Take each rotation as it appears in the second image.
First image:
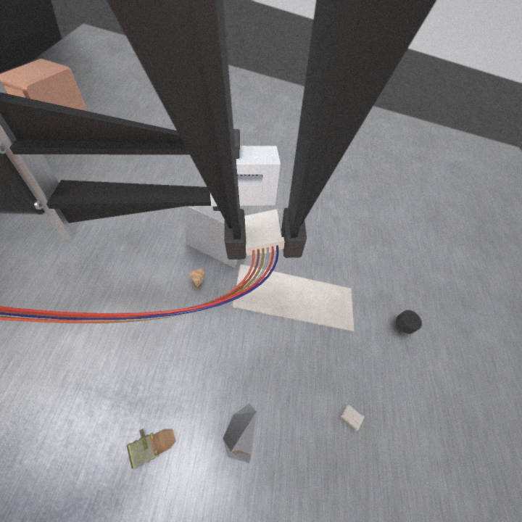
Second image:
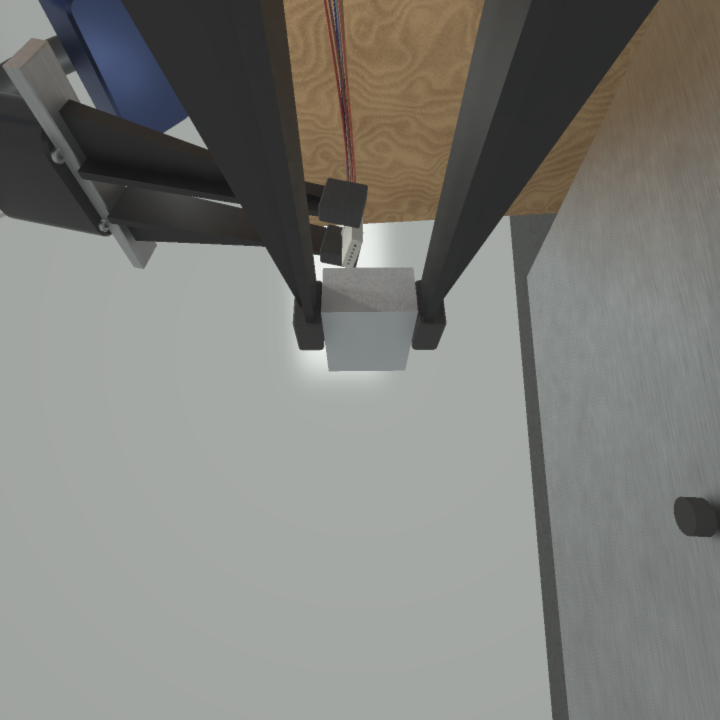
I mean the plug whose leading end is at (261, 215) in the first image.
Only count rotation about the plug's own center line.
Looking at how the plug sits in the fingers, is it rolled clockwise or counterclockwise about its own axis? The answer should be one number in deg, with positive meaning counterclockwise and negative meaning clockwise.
-12
